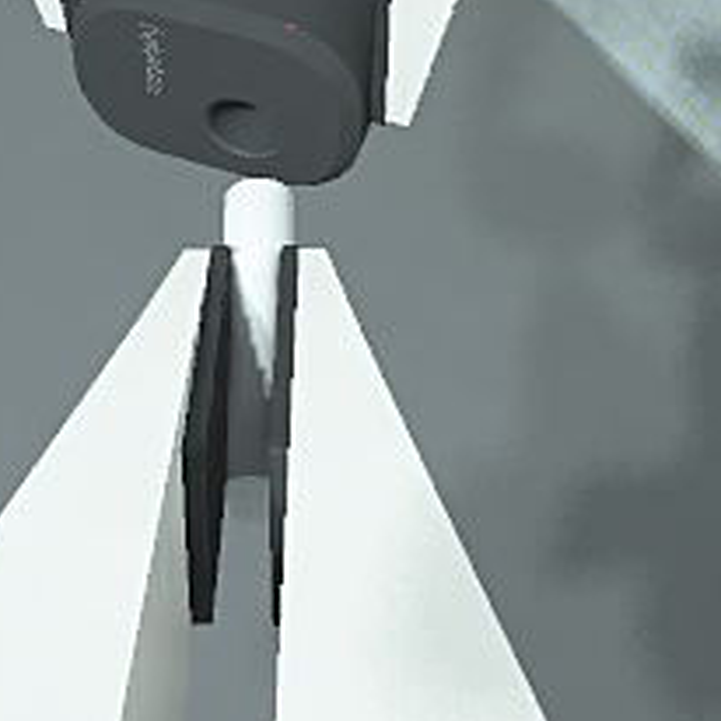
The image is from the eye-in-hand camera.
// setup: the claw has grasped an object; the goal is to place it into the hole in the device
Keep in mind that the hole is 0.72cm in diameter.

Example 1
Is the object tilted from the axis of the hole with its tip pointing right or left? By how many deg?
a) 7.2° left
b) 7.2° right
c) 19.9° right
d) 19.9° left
d
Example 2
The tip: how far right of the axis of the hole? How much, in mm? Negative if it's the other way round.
4
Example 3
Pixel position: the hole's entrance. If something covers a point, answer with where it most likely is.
[242, 128]
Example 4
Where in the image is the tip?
[259, 196]
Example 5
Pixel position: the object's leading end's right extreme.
[292, 201]
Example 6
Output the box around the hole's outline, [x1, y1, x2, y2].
[206, 101, 278, 155]
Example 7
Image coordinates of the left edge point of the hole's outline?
[207, 112]
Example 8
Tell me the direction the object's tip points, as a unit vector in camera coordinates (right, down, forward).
[0.00, -0.88, 0.48]
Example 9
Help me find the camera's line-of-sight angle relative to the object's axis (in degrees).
57.2
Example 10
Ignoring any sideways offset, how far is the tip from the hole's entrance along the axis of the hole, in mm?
6 mm
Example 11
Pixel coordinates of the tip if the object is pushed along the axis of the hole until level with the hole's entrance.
[282, 148]
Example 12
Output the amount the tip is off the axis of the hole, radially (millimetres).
4
